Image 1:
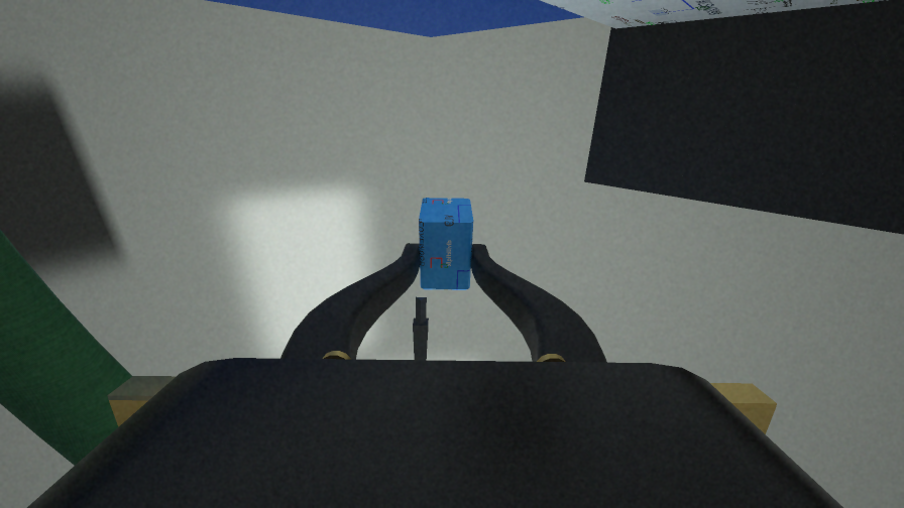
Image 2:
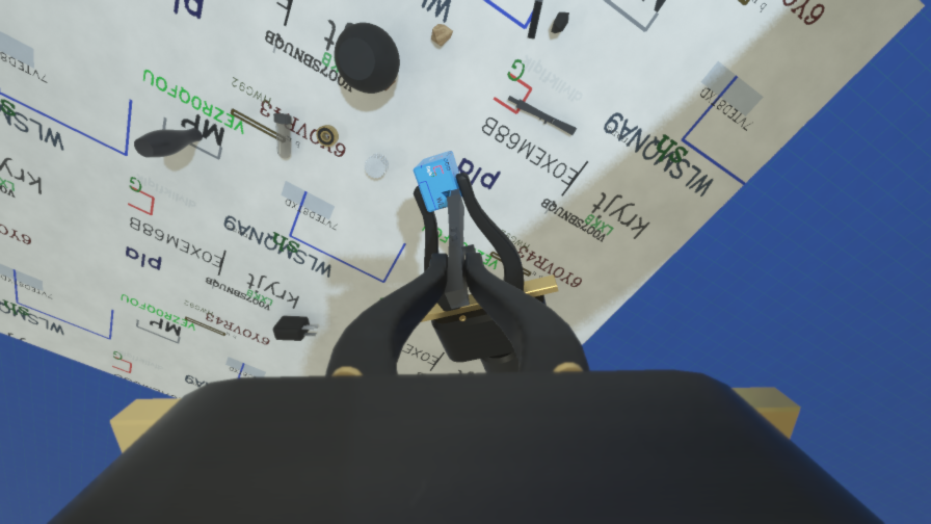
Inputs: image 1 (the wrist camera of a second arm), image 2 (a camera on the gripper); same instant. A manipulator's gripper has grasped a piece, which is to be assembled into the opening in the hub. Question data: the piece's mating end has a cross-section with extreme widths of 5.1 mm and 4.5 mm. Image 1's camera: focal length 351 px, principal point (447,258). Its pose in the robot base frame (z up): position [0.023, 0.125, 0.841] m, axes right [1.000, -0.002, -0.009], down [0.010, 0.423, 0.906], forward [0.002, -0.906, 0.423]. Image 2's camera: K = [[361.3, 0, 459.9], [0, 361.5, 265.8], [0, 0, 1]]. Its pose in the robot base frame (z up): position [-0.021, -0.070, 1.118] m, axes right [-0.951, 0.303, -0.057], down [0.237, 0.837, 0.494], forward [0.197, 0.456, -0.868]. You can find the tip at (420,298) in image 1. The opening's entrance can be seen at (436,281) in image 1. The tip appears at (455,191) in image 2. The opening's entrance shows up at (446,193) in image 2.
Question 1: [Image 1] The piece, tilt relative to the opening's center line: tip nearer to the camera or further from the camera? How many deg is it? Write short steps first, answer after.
Tip at (420,298)
30 mm back along its center line: (420,356)
If it were straight, that would be at (422,346)
The difference has a component of 11.7 px nearer to the camera
At about 1.46 px/mm, that's 11.7 / 1.46 = 8.0 mm
Its rear end leans asin(8.0 / 30) = 15° that way, so its tip points further from the camera
Answer: Further, 15°

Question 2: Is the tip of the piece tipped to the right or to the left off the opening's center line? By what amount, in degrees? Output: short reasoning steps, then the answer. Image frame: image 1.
Tip at (420,298)
30 mm back along its center line: (420,356)
If it were straight, that would be at (422,346)
The difference has a component of 1.5 px to the left
At about 2.03 px/mm, that's 1.5 / 2.03 = 0.7 mm
Its rear end leans asin(0.7 / 30) = 1° that way, so its tip points to the right
Answer: Right, 1°

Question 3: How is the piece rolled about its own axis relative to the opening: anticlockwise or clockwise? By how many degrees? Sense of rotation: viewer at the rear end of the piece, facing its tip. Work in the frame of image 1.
Can't tell exactly from this view: somewhere between 23° clockwise and 5° anticlockwise. I'd look again from closer, or from another side.

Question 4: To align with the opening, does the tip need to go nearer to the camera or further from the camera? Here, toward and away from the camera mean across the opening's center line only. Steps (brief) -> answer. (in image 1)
Image 1: tip at (420,298), opening at (436,281)
Image 2: tip at (455,191), opening at (446,193)
Let g be the gap along the axis, d the offset away from image 1's camera, and s the offset to the right in image 1
s ≈ -7.0 mm
In image 1 it looks 7.8 mm out along the axis: 0.84 g - 0.55 d - 0.01 s = 7.8
In image 2 it looks 4.0 mm across the axis (right is positive): -0.62 d - 0.79 s = 4.0
Solving: g = 10.8 mm, d = 2.5 mm
Answer: Nearer

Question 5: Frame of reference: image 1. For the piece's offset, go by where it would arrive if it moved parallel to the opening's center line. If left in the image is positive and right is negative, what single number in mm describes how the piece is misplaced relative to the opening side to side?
+7.0 mm

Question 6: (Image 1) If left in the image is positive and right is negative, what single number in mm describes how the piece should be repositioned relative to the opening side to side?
-7.0 mm
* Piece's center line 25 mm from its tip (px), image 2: (456,216)
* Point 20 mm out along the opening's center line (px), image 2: (442,203)
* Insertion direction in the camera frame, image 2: [0.07, -0.43, 0.90]
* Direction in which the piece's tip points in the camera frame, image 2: [-0.02, -0.65, 0.76]
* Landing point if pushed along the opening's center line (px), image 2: (457,187)
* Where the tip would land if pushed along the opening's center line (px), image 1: (420,278)

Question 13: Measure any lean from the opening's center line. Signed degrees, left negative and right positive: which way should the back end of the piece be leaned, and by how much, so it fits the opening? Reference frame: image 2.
-5°

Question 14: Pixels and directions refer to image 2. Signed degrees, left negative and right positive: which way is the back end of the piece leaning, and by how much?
+5°

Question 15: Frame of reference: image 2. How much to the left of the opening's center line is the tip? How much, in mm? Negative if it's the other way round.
-6.2

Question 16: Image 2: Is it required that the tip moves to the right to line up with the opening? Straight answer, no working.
No

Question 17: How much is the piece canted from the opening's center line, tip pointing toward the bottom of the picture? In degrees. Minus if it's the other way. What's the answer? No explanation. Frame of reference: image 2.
-15
